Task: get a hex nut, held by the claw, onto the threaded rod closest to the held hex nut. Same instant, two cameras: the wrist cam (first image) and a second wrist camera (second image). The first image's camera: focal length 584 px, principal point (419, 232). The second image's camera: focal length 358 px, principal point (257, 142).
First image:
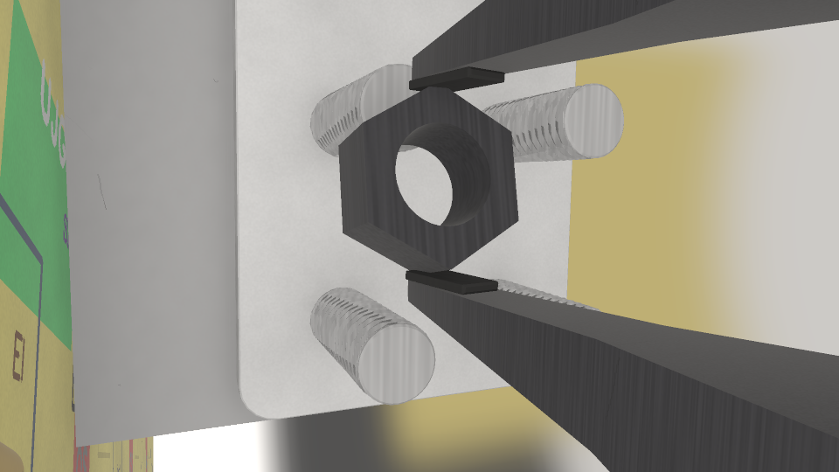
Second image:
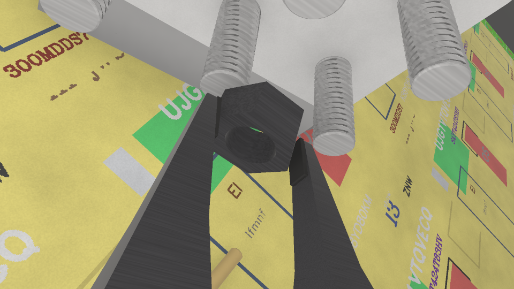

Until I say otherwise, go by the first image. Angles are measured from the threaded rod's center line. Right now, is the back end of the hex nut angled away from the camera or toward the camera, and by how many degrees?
Away from the camera, 3 degrees

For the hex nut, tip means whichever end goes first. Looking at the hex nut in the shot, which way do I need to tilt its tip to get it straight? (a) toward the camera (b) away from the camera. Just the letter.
b

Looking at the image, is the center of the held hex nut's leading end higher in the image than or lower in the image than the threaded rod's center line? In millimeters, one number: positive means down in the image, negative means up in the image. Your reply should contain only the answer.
18.3

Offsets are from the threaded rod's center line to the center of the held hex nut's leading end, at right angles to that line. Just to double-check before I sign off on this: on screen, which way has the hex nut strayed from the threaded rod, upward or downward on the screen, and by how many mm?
Downward, 18.3 mm
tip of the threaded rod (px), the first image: (402, 107)
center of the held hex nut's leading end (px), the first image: (410, 190)
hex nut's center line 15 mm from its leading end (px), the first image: (440, 176)
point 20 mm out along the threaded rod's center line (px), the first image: (440, 96)
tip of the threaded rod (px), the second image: (223, 89)
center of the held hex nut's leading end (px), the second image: (262, 115)
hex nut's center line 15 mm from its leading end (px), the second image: (251, 142)
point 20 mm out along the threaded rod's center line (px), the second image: (215, 130)
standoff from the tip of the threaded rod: 3.9 mm
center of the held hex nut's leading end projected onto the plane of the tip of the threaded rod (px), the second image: (262, 108)
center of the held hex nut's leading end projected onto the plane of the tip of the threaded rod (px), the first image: (404, 190)

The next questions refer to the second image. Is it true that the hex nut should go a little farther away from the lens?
No
